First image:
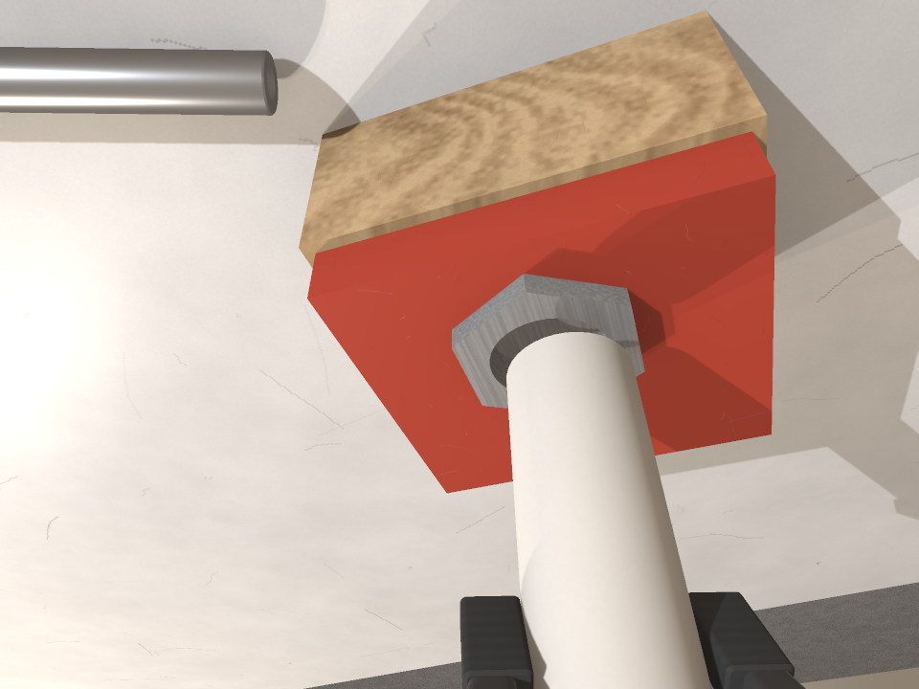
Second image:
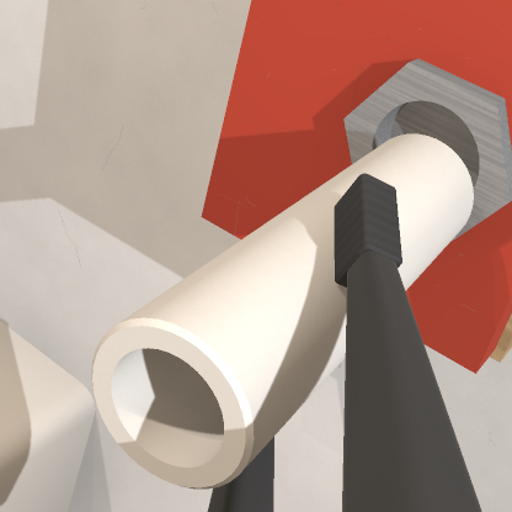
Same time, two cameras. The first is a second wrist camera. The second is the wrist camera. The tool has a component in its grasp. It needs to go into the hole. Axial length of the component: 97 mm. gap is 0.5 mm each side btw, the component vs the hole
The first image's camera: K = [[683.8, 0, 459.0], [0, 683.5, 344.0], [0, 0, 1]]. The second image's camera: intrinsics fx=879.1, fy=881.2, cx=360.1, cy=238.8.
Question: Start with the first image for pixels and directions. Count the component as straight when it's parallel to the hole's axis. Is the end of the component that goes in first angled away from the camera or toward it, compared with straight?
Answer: away

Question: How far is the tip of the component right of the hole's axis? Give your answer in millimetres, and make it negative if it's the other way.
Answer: +3

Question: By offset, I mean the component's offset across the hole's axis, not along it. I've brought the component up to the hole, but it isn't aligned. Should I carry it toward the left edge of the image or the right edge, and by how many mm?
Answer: The left edge, 3 mm

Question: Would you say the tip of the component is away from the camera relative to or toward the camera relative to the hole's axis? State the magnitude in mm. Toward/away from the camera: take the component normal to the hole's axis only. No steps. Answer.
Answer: toward, 4 mm

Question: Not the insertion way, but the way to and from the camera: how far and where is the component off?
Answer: 4 mm too close to the camera
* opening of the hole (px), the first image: (550, 360)
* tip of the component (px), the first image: (569, 376)
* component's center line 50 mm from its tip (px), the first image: (604, 608)
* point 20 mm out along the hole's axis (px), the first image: (560, 434)
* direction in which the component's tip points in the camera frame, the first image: [0.00, -0.71, 0.70]
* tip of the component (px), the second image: (417, 190)
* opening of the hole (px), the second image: (424, 159)
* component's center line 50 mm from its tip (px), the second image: (319, 275)
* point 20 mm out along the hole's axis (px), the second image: (387, 181)
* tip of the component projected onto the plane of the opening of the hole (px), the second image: (432, 180)
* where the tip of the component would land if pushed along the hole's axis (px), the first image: (564, 346)

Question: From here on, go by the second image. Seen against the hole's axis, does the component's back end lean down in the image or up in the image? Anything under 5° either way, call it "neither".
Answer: neither
